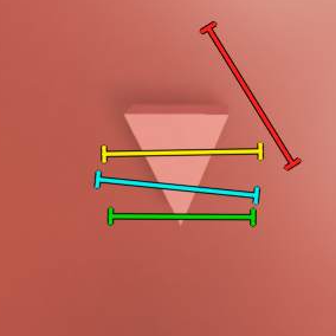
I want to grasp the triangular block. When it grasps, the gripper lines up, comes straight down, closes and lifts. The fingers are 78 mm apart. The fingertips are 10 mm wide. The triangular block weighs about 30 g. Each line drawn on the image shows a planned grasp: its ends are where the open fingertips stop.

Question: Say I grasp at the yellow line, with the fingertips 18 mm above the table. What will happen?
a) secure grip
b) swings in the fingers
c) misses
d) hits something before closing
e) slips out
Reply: a
